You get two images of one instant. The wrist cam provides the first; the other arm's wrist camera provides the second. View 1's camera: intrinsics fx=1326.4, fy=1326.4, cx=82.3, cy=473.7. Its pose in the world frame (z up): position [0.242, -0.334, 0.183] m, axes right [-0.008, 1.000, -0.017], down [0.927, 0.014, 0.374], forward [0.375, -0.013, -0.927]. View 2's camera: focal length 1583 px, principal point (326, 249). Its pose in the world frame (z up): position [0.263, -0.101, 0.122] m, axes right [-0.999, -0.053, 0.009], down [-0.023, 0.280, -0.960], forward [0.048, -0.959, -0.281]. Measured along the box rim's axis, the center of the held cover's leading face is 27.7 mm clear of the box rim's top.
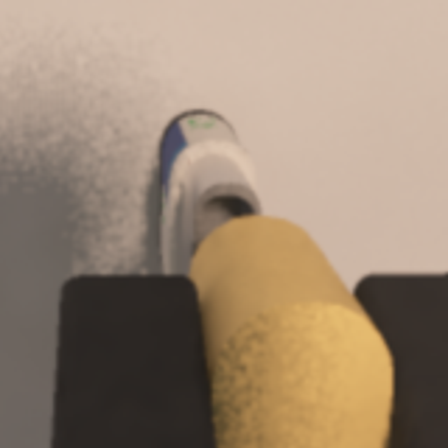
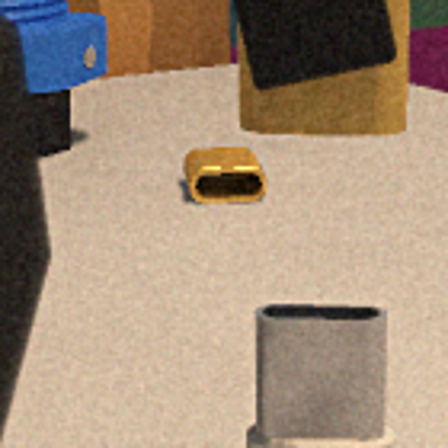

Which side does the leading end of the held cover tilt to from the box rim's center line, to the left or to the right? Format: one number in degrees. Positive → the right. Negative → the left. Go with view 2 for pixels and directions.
0
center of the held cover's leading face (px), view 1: (253, 356)
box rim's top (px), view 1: (225, 278)
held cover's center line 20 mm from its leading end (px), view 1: (283, 440)
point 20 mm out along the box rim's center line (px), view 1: (244, 331)
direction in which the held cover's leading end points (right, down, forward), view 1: [0.02, -0.37, 0.93]
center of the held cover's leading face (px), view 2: (322, 127)
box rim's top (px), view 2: (321, 312)
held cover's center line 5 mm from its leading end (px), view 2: (323, 92)
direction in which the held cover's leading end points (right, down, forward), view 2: [-0.01, 0.96, 0.28]
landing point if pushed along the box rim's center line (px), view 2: (321, 312)
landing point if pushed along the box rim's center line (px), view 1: (226, 278)
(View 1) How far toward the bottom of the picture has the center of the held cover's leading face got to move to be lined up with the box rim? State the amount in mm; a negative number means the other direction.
0
